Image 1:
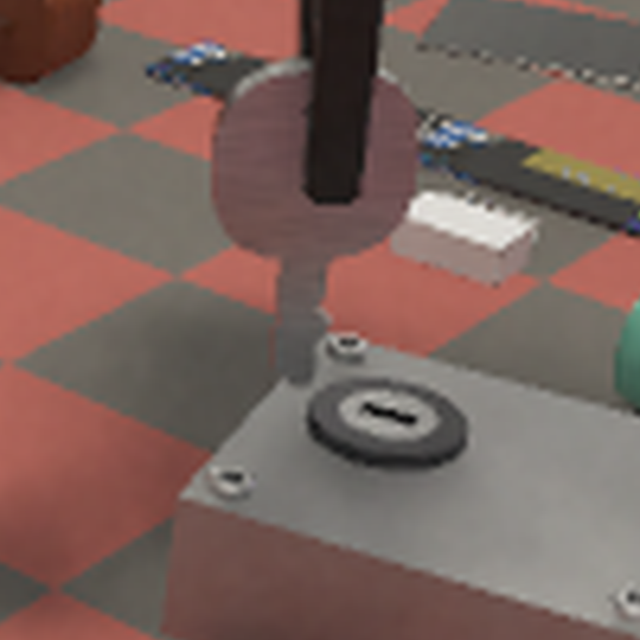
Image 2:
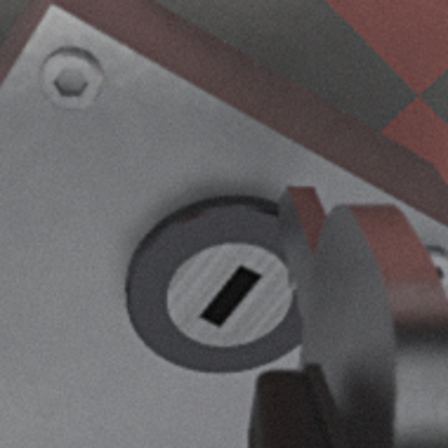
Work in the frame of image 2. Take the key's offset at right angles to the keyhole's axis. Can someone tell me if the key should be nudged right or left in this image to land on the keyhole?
It should be nudged left.

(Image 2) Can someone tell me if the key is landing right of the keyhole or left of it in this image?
It's landing right of it.

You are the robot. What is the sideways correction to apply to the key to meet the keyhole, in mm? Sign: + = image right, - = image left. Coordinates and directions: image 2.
-8.6 mm

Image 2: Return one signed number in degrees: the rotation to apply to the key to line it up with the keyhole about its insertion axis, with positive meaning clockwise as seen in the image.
29.0

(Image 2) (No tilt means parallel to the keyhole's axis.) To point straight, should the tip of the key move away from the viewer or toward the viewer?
toward

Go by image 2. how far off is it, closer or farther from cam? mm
closer, 10.2 mm

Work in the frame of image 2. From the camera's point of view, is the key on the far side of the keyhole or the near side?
The near side
